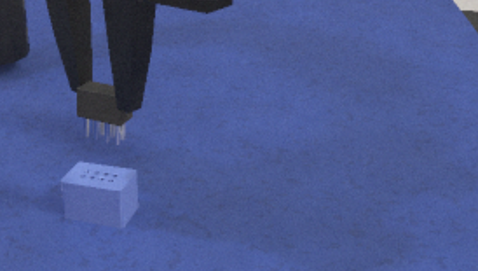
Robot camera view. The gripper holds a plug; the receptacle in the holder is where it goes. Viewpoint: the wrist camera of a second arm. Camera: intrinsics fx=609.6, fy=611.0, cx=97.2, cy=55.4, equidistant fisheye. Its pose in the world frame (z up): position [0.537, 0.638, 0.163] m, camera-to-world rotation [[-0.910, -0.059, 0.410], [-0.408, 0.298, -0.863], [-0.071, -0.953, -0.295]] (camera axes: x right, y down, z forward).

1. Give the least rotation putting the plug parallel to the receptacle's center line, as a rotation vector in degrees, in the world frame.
[-2, 4, 0]
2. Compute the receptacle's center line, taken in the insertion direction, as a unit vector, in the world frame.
[0.00, 0.00, -1.00]
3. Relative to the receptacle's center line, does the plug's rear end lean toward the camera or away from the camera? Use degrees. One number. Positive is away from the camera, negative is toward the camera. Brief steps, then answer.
If it were straight, the plug would be seen about 65° from end-on
It's seen about 65° from end-on
Its rear end leans 65 - 65 = 0°
=> 0
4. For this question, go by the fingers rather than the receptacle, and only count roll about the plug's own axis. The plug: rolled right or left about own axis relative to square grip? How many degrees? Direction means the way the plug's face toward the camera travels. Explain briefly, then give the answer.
Across its leading end, its midline runs from (87, 133) to (121, 141)
Square in the fingers, that would run from (92, 131) to (117, 144)
So it's rolled about 21° right
=> Right, 21°
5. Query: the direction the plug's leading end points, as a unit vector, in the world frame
[0.07, 0.03, -1.00]
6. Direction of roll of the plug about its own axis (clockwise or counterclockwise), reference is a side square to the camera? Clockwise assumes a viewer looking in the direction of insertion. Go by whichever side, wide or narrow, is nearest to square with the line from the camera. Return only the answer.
Clockwise
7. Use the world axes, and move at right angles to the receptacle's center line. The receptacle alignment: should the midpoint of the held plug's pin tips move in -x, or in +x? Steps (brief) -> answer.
Move right ≈ -3.9 mm, along [-0.90, -0.44, 0.00]
Move away from the camera ≈ 22.5 mm, along [0.44, -0.90, 0.00]
x: -3.9 × -0.9 + 22.5 × 0.44 = 13.4 mm
=> +x
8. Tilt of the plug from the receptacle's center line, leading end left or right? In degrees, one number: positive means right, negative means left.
-5
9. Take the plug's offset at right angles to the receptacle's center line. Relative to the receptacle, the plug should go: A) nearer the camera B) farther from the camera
B
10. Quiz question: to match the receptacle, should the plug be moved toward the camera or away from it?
Away from it
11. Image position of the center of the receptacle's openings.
(98, 175)
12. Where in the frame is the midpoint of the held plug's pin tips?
(104, 137)
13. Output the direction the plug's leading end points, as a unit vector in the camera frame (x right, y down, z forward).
[-0.01, 0.95, 0.30]
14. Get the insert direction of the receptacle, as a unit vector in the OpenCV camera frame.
[0.07, 0.95, 0.30]
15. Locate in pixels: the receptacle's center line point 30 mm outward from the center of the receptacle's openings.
(94, 119)
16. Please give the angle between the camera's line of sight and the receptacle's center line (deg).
62°
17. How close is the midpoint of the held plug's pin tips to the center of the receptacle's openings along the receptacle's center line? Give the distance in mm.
30.6 mm
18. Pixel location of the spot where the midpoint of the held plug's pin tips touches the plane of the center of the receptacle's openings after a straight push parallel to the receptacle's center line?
(108, 198)
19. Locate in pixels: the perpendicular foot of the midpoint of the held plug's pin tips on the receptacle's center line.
(94, 118)
